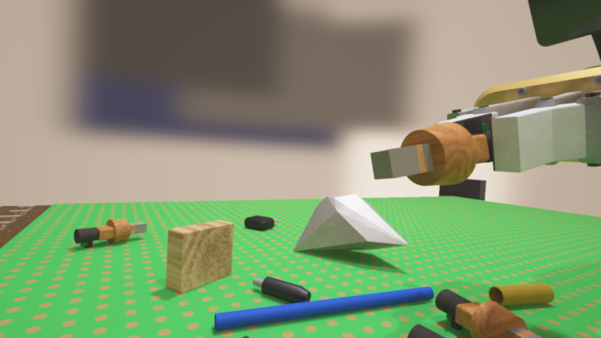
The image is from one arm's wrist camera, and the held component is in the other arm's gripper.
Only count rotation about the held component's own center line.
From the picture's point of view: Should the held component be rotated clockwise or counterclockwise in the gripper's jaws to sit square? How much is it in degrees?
clockwise, 7°
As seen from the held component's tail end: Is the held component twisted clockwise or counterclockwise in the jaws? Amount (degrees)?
clockwise, 7°
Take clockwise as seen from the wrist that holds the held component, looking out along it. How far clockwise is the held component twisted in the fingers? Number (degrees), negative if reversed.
7
